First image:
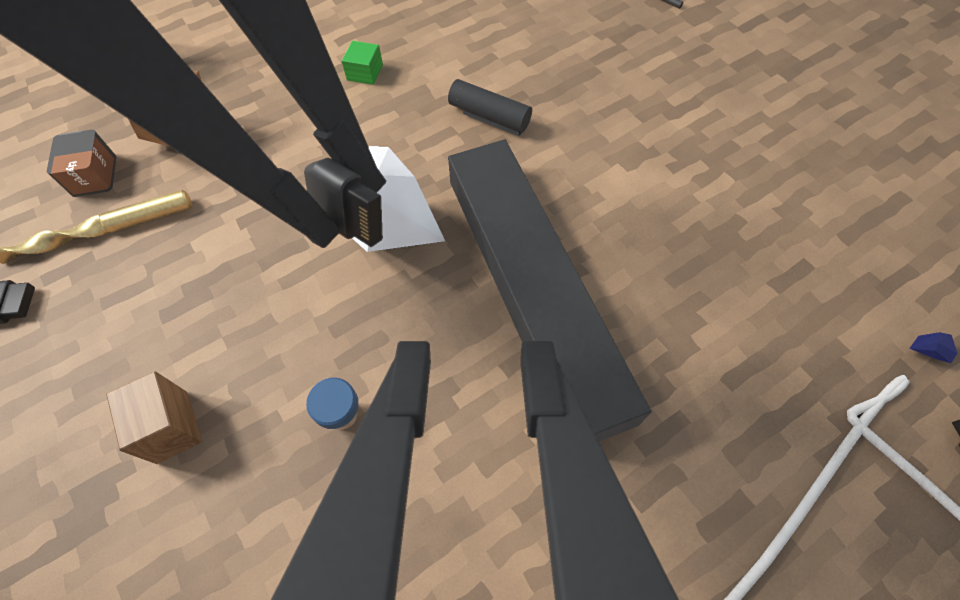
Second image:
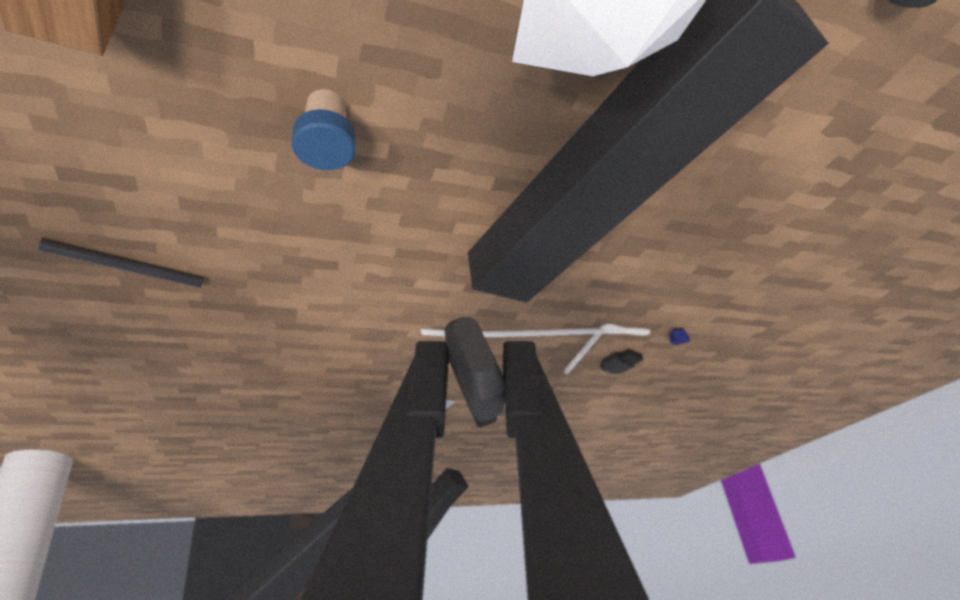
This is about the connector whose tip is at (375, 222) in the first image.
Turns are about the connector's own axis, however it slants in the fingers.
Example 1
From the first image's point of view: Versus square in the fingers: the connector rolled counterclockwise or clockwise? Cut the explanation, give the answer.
Clockwise
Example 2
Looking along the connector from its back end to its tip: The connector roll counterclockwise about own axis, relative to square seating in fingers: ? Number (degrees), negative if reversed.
22
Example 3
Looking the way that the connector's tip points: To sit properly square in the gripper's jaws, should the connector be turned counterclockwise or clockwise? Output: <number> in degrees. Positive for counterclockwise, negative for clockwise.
-22
